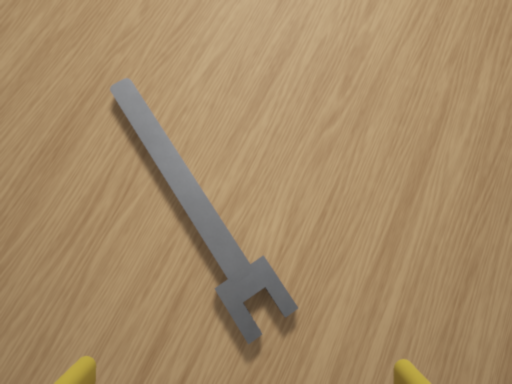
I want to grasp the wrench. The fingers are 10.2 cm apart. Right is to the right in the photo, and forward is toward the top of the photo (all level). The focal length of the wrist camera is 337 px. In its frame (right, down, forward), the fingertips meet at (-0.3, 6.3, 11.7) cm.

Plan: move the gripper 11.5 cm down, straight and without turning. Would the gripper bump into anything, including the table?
Yes

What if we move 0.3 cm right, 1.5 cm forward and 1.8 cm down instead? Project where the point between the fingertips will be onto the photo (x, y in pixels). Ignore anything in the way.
(253, 320)

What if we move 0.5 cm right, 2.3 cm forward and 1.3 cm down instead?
(258, 301)

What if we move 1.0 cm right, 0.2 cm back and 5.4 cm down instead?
(265, 351)

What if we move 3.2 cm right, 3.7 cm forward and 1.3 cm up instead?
(341, 261)

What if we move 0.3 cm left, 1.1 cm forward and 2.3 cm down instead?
(239, 331)

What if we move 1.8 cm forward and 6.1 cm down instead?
(246, 308)
